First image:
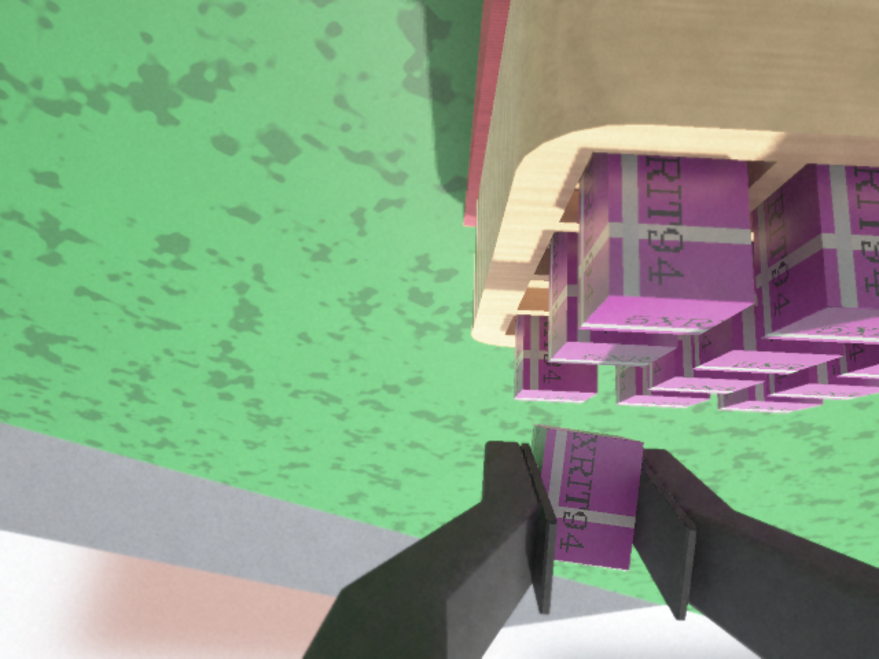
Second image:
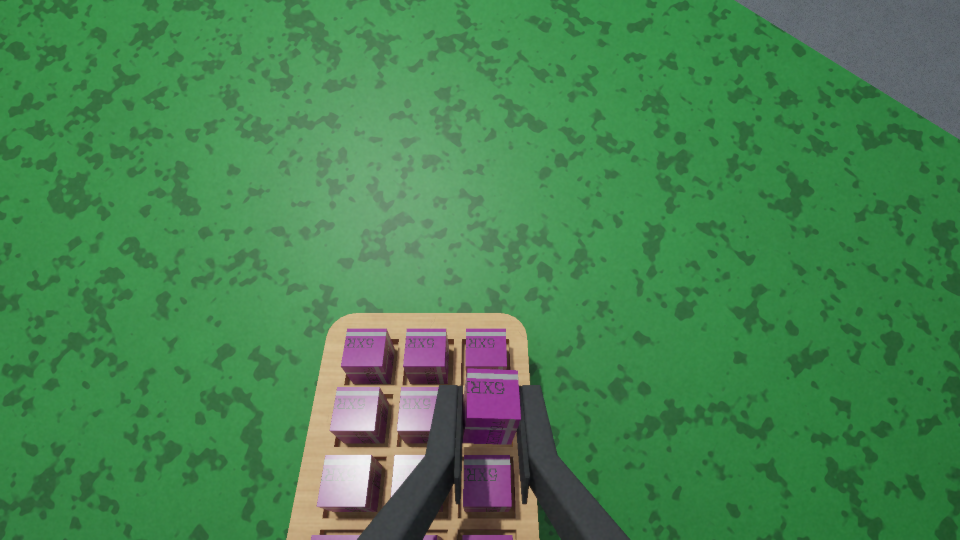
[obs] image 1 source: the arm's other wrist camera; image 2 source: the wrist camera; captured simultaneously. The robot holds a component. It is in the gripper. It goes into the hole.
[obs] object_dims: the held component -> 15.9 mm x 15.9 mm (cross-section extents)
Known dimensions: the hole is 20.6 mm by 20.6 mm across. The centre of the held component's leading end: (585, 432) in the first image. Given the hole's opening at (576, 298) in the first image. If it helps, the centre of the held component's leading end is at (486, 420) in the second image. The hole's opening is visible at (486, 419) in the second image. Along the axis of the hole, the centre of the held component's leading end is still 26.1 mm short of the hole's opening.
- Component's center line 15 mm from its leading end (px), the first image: (574, 519)
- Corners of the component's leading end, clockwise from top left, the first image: (533, 423), (618, 435), (644, 442), (547, 428)
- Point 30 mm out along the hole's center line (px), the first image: (575, 456)
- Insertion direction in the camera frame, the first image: [0.05, -0.97, 0.23]
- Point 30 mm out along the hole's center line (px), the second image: (487, 396)
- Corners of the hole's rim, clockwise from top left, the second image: (460, 393), (511, 393), (513, 447), (459, 447)
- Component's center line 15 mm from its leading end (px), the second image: (491, 401)
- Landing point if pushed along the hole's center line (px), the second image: (485, 437)
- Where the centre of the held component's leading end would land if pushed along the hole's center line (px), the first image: (585, 288)
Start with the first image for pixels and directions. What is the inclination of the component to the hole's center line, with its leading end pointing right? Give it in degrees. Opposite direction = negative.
7
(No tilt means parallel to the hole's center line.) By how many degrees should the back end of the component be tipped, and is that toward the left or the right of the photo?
7°, toward the right.
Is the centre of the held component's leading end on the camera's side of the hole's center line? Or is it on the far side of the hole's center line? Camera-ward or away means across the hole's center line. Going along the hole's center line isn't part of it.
Camera's side
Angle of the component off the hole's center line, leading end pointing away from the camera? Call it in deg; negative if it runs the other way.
-7
